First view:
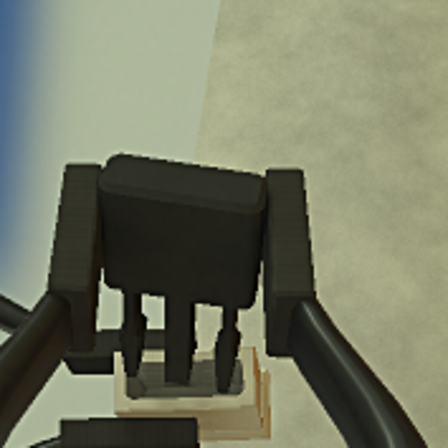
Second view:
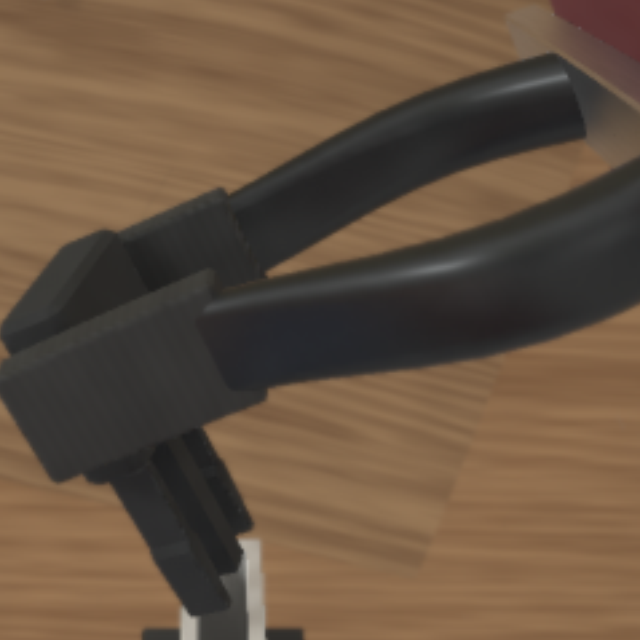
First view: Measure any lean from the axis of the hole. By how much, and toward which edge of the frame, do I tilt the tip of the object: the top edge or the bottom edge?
25° toward the top edge
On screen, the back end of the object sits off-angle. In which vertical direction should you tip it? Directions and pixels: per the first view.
Down
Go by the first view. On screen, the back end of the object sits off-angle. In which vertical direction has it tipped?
Up
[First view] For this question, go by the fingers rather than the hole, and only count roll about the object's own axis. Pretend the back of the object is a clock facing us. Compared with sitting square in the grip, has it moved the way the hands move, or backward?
It has moved the way the hands move, 11°.
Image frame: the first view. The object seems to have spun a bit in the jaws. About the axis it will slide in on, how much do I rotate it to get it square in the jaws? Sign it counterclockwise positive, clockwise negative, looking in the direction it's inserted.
11°
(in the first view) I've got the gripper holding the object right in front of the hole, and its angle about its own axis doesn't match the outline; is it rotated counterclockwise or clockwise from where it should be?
It's rotated 11° clockwise from where it should be.
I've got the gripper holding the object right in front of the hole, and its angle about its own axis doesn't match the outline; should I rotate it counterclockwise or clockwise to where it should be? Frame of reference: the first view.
Rotate it 11° counterclockwise.
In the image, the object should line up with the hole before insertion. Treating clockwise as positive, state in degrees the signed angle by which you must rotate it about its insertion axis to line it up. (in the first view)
-11°
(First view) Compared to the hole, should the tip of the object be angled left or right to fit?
Right.
